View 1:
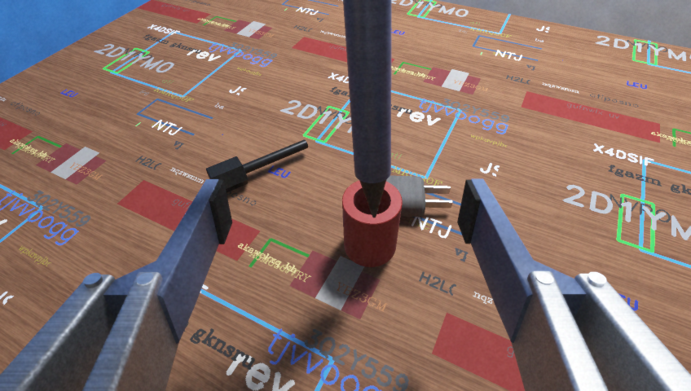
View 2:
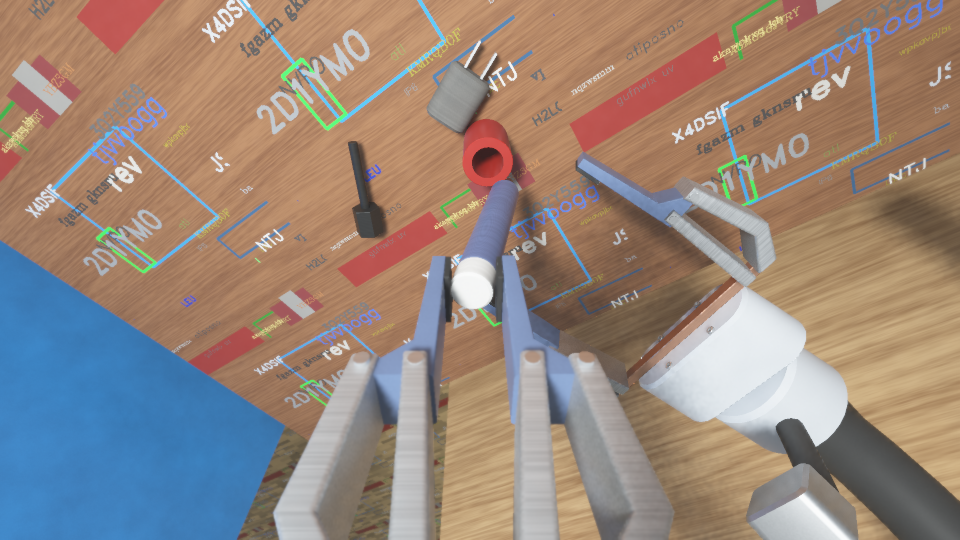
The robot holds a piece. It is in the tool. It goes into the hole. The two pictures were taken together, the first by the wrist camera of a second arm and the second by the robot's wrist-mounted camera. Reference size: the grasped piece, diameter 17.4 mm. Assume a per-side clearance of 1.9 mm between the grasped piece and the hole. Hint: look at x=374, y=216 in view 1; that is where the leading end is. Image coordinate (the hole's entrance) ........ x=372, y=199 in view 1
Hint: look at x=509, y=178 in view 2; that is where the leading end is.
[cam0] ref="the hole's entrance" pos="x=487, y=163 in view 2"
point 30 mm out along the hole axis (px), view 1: x=373, y=162
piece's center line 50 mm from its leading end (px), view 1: x=371, y=133
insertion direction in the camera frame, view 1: [0.02, 0.65, 0.76]
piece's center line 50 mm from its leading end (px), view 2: x=499, y=207
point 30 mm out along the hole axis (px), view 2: x=489, y=180
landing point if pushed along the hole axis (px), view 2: x=509, y=174
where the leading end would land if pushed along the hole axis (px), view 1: x=373, y=224

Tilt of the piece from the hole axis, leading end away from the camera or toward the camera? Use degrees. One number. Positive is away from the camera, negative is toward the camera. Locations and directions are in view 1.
-11

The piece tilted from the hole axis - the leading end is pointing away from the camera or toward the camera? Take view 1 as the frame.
toward

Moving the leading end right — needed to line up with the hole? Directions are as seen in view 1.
no

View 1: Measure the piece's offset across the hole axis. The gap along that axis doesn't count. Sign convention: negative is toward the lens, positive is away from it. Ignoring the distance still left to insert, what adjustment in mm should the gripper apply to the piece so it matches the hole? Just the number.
16.8

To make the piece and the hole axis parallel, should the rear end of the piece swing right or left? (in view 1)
right
